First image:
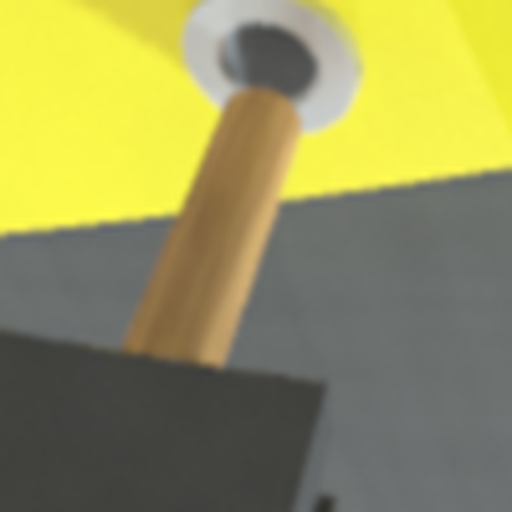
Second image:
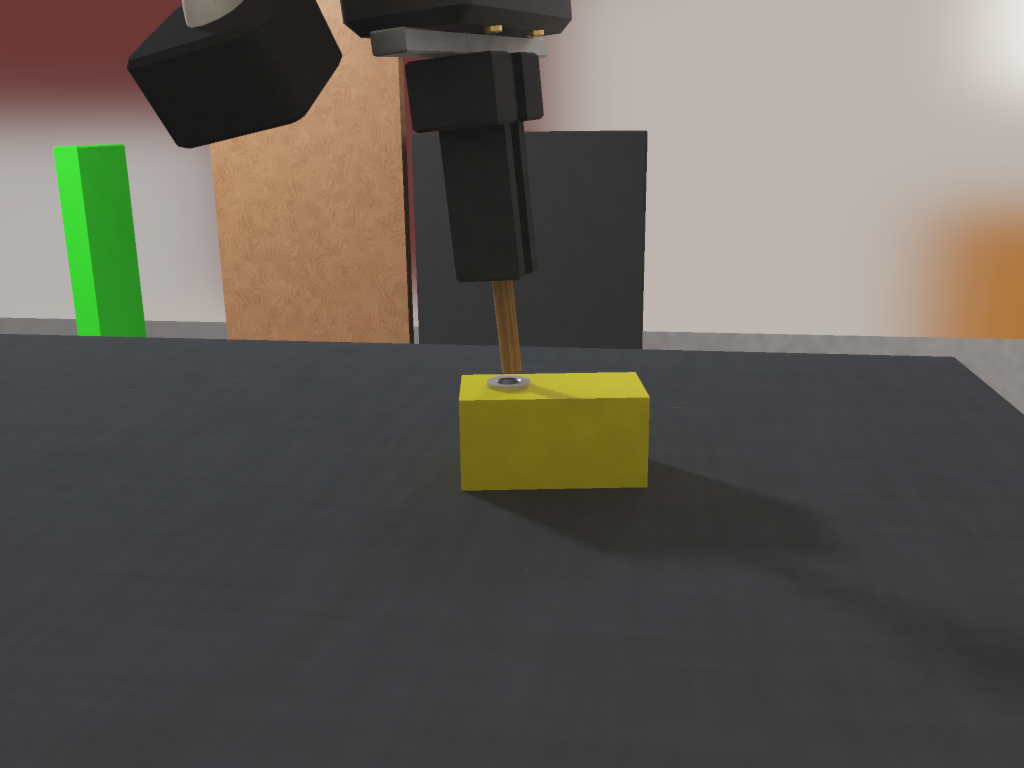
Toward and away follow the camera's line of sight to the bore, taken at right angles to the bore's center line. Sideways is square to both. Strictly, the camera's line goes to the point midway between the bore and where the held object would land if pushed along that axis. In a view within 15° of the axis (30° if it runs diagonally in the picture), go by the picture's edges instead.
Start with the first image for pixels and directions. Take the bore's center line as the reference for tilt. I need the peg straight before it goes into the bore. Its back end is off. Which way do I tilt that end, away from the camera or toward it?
Away from the camera.
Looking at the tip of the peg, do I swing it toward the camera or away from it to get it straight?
Toward
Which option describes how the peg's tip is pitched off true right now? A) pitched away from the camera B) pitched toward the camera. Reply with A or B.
A
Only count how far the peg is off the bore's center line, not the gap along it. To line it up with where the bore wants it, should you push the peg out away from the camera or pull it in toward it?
Pull in
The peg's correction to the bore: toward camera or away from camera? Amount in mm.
Toward camera, 3 mm.
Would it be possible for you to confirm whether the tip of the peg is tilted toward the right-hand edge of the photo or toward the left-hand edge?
It is tilted toward the left-hand edge.
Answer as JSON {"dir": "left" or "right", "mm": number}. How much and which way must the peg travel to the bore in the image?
{"dir": "left", "mm": 1}
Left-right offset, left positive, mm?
-1 mm
